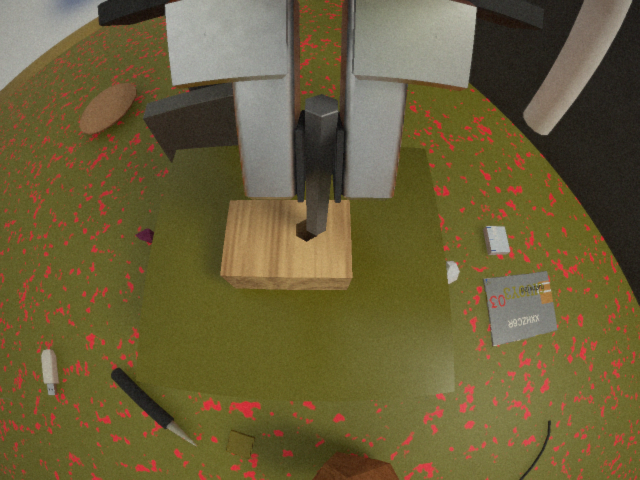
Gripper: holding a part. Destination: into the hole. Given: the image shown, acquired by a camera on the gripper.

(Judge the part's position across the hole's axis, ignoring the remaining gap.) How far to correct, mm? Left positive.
3.5 mm
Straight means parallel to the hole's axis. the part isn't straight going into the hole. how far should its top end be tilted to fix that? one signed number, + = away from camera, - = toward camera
-3°
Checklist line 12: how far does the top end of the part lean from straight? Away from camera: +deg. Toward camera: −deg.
3°
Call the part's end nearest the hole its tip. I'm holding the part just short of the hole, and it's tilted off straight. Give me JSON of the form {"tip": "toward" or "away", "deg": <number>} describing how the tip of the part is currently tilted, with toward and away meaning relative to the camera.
{"tip": "toward", "deg": 3}
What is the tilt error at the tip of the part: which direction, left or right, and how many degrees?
Left, 2°
